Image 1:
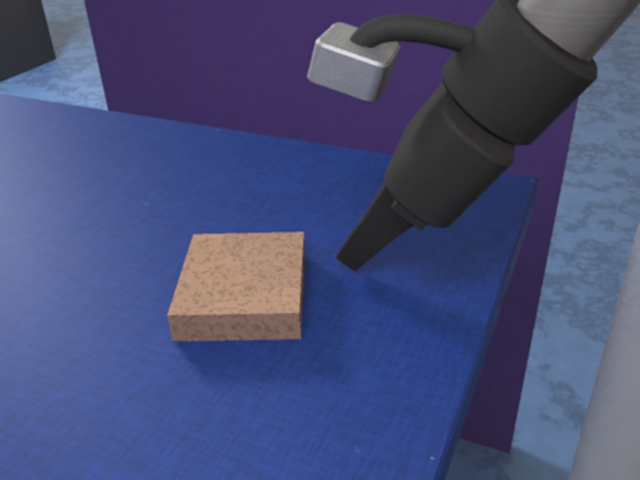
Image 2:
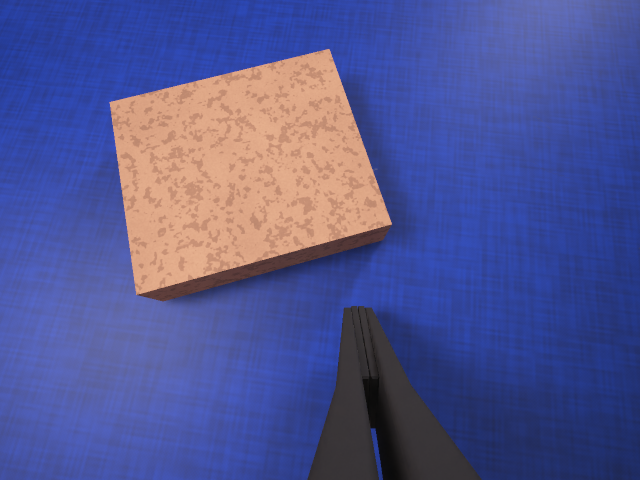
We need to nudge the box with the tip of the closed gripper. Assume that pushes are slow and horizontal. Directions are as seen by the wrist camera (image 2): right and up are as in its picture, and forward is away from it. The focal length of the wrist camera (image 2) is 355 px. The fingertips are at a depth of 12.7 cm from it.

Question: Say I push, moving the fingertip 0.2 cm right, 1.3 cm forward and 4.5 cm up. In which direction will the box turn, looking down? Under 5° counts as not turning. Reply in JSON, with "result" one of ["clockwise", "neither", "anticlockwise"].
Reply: {"result": "anticlockwise"}

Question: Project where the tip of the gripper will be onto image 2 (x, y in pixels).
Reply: [357, 205]

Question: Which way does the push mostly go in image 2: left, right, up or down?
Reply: up
